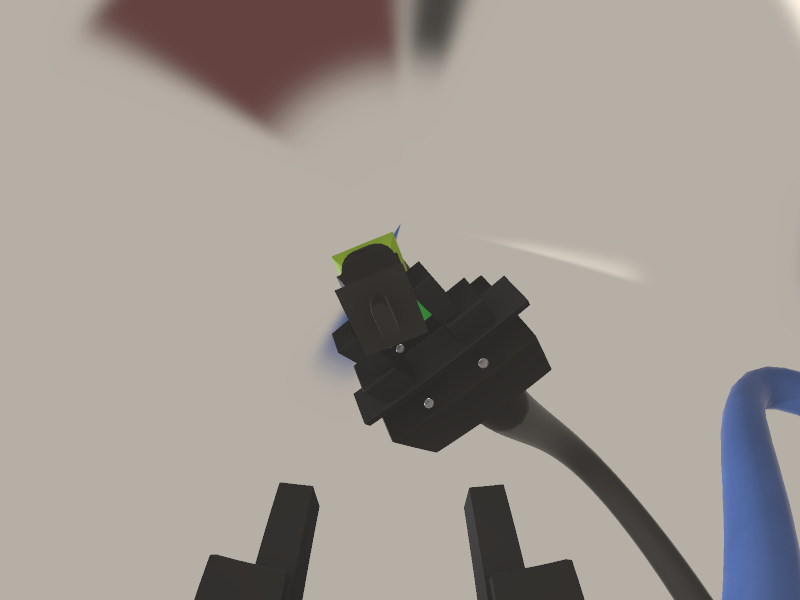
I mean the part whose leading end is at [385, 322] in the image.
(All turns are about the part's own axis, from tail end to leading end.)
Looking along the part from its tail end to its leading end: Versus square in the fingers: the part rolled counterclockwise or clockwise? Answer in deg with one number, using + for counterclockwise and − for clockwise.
19.3
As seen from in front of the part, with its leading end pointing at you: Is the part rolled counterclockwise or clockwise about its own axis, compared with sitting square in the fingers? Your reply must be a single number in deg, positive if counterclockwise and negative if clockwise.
-19.3
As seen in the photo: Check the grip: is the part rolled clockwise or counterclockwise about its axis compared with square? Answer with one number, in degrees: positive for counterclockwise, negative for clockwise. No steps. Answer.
-19.3
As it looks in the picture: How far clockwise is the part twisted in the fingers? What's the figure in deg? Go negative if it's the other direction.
19.3
